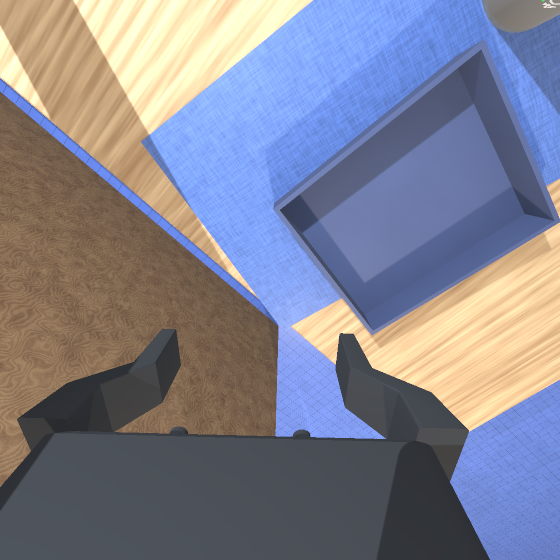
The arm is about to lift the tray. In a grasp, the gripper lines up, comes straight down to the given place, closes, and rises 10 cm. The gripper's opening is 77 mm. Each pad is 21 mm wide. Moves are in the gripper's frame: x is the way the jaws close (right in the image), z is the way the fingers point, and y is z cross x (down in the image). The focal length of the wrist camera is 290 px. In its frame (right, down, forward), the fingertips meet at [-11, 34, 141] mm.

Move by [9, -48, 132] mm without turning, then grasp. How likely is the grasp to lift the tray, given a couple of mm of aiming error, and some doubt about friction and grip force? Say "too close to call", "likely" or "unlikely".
too close to call

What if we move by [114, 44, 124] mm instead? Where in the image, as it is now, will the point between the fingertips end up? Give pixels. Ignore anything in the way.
[390, 311]

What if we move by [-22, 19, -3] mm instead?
[213, 383]

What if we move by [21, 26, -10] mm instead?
[300, 407]

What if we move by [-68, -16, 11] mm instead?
[122, 306]
